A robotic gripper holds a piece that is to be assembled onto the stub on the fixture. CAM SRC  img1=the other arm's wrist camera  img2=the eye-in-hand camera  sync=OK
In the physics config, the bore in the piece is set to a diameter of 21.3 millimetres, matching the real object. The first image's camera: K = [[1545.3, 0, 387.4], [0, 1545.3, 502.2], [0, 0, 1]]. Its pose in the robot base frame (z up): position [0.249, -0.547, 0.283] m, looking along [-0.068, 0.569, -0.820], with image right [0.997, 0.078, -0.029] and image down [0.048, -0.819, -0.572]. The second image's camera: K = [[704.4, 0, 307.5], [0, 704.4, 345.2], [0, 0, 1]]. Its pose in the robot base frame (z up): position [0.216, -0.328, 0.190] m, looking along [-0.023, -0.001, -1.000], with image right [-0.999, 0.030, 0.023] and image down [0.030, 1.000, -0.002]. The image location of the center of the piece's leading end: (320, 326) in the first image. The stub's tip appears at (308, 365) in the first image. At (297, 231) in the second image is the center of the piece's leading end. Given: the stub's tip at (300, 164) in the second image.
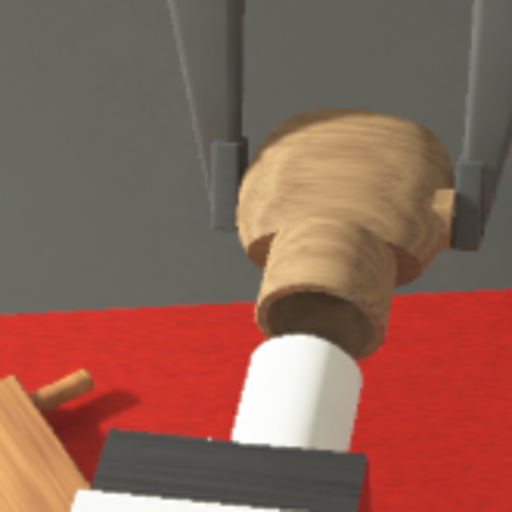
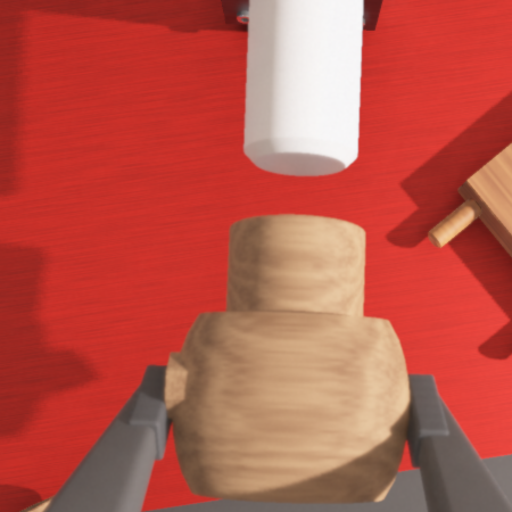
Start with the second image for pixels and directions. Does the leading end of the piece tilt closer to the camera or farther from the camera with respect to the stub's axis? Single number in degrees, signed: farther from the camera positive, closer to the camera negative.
3.5
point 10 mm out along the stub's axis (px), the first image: (317, 325)
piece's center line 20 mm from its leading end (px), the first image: (336, 247)
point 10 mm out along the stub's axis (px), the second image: (298, 218)
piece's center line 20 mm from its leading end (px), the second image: (293, 336)
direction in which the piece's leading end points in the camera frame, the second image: [0.04, -1.00, 0.06]
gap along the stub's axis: 12.0 mm
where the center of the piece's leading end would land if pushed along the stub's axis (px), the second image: (299, 167)
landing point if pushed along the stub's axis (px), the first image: (309, 373)
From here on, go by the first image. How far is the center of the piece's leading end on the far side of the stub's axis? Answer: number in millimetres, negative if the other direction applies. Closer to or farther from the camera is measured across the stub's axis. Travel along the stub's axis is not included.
2.2
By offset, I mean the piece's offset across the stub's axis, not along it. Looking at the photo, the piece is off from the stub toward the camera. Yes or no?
No
